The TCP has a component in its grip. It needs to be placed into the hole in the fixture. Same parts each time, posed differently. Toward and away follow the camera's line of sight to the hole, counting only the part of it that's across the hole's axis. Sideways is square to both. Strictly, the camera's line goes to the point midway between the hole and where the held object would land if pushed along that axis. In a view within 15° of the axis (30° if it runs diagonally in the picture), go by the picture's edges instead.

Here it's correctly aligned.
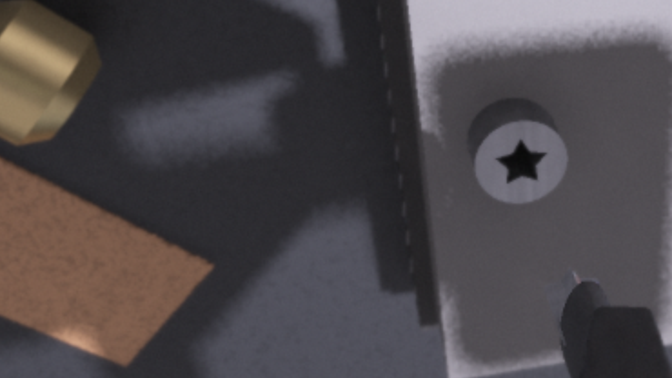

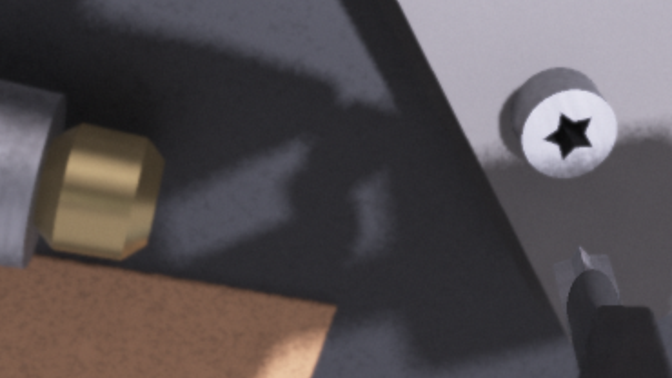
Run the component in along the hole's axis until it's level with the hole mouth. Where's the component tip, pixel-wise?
(529, 157)

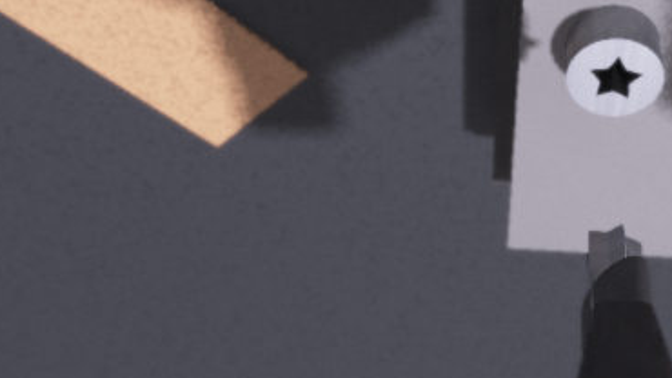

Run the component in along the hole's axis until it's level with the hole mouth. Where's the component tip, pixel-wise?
(602, 64)

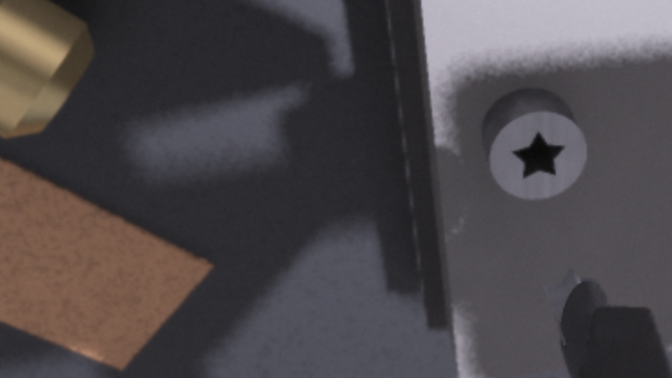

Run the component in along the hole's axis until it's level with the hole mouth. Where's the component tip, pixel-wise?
(529, 184)

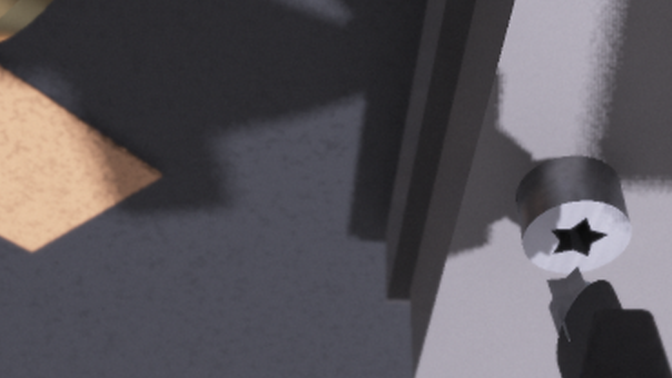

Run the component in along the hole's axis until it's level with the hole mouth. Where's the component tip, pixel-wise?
(561, 238)

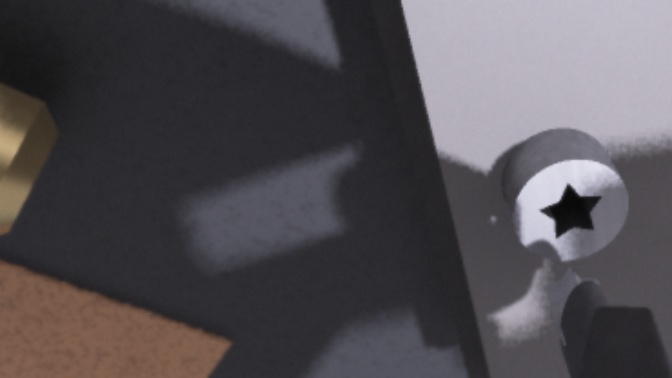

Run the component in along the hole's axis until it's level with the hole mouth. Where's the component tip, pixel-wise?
(564, 274)

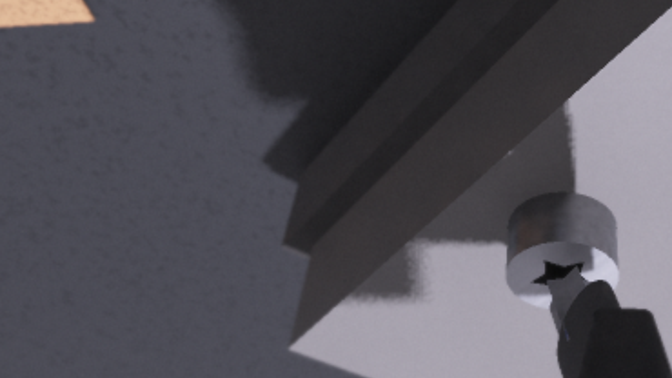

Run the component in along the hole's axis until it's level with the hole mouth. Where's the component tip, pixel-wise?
(569, 271)

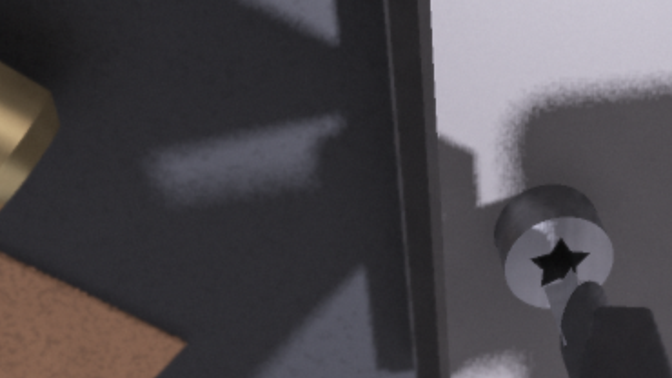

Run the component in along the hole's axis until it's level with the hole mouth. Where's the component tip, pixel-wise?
(560, 264)
